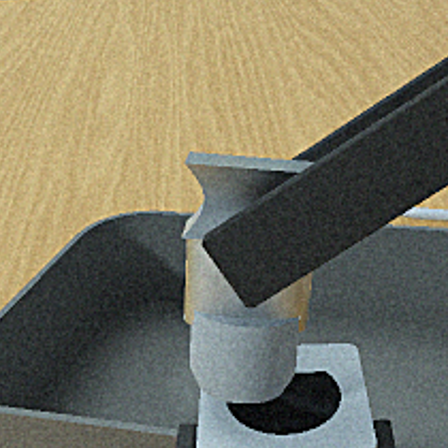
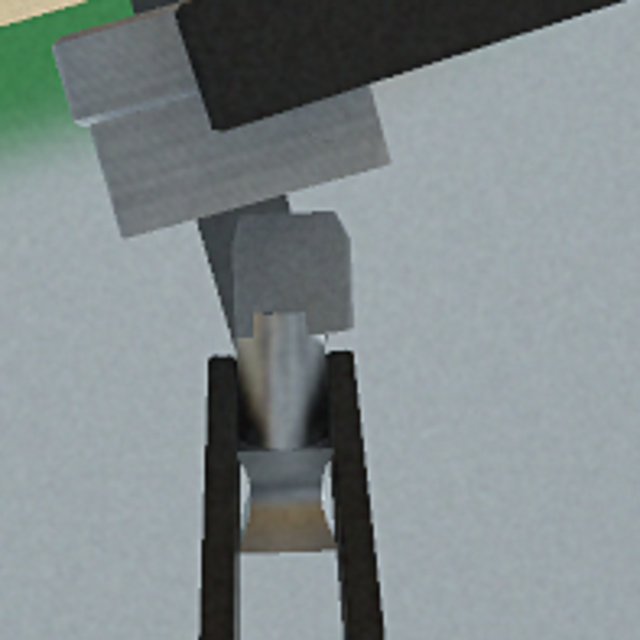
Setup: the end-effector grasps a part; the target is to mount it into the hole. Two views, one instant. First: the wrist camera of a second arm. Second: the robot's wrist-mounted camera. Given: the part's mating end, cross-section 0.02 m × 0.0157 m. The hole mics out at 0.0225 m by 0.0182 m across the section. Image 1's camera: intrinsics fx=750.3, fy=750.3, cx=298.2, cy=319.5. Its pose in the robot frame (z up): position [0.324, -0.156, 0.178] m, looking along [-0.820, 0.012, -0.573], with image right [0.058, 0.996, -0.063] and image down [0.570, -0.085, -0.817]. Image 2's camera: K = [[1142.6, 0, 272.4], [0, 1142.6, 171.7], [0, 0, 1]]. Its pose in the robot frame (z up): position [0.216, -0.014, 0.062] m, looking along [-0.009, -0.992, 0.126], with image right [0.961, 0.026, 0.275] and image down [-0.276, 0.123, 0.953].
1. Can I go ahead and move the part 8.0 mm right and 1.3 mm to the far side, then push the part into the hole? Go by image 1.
Not yet. Swing the part's rear end 6° left and 13° to the near side, pivoting on its tip. Then make that move, and push it straight in.
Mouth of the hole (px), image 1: (283, 395)
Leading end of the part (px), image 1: (241, 384)
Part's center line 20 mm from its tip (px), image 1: (248, 284)
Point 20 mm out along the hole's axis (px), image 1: (281, 310)
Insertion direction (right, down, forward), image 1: [0.00, 0.82, 0.57]
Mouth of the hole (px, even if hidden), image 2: (256, 190)
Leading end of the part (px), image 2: (275, 213)
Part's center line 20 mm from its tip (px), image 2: (281, 362)
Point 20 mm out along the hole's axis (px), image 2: (298, 338)
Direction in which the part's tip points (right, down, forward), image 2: [-0.04, -1.00, 0.04]
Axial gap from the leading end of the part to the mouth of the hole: 4.3 mm
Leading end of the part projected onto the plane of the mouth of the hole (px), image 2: (266, 182)
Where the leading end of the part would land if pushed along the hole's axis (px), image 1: (242, 401)
